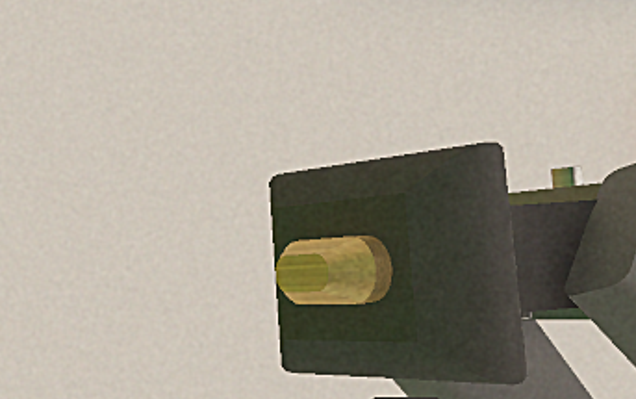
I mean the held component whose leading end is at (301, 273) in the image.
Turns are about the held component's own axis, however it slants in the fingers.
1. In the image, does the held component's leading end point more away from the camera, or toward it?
toward
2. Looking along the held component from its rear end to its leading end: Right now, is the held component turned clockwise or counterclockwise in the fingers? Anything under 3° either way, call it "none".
counterclockwise
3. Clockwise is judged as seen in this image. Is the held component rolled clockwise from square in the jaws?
yes
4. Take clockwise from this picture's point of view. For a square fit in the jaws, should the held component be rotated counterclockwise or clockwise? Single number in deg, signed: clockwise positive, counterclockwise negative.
-11
